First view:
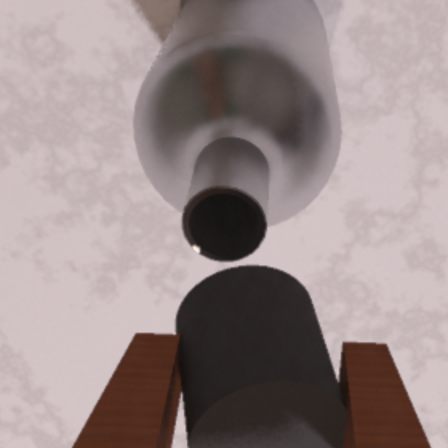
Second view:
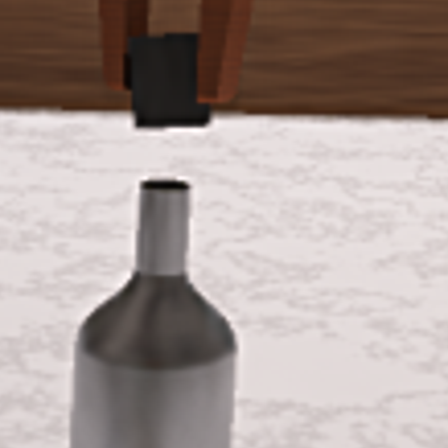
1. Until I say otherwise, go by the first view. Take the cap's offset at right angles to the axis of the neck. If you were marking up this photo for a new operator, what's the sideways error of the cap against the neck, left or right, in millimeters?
Right, 4.1 mm
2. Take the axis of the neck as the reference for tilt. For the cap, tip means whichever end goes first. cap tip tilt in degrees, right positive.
-11
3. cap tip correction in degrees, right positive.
11
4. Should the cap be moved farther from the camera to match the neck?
No
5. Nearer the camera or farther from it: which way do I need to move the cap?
Nearer the camera.
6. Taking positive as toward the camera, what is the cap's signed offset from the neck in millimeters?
-7.4 mm
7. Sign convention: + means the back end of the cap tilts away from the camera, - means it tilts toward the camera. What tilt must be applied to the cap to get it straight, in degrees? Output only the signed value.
-6
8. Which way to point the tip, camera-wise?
Away from the camera.
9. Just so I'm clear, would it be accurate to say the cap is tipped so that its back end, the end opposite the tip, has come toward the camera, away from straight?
No
